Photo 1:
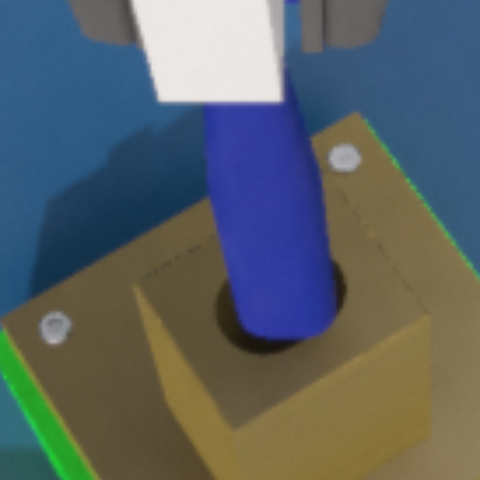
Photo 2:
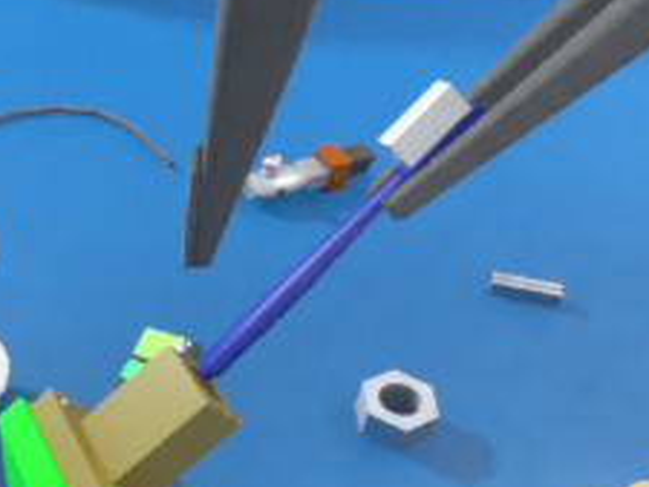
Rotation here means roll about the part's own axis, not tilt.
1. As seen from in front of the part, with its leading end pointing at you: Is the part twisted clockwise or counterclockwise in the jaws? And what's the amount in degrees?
0°
